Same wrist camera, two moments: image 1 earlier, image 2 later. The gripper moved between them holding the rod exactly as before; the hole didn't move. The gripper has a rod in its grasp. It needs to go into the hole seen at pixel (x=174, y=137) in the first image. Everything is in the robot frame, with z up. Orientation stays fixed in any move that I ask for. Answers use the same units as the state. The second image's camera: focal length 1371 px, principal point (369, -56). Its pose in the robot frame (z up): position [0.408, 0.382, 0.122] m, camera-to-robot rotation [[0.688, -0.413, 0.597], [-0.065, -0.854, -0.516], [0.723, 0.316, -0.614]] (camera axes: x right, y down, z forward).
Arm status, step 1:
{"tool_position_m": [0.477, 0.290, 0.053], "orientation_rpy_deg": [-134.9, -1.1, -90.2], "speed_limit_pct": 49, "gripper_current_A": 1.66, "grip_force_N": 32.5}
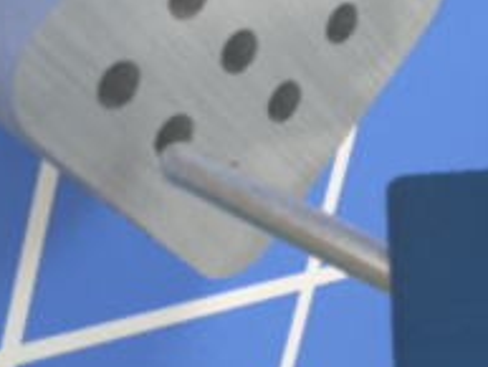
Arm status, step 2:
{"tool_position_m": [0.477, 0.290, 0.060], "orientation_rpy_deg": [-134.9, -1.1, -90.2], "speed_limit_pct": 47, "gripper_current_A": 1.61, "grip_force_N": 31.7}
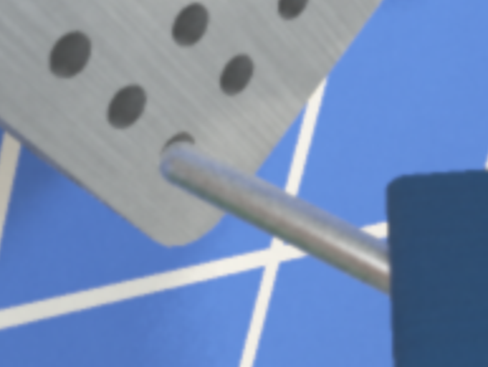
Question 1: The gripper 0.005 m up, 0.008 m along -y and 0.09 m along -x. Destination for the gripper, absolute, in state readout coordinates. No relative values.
[0.387, 0.282, 0.065]

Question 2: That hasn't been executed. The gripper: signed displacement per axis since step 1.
[0.000, 0.000, 0.007]
